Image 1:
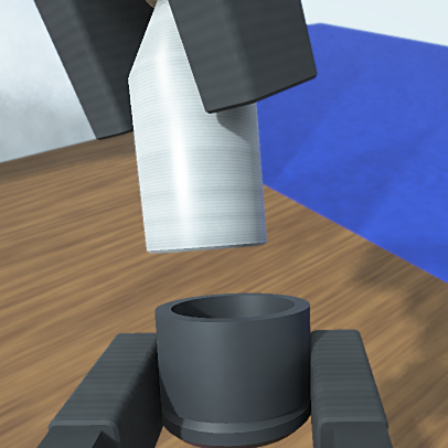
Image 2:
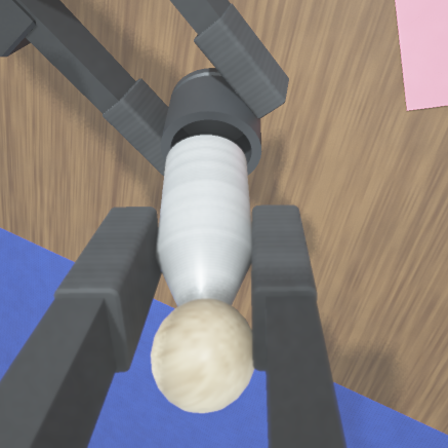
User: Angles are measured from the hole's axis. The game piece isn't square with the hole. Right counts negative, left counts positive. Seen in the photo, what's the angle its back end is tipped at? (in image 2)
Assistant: -4°
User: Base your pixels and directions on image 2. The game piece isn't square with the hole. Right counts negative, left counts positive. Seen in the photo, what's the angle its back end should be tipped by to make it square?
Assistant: 4°
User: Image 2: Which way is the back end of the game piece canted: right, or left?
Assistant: It's canted right.
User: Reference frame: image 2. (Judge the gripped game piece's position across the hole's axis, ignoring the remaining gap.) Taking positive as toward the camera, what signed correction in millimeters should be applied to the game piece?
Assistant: -5.9 mm
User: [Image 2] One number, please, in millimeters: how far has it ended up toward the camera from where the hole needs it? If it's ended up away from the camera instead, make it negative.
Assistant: +5.9 mm
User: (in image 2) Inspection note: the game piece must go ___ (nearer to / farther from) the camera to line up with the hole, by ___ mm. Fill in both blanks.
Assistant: Farther from, 5.9 mm
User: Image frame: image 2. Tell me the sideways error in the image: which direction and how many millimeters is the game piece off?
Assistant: Left, 1.0 mm
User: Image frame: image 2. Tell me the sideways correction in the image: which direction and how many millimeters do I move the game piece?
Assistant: Right, 1.0 mm
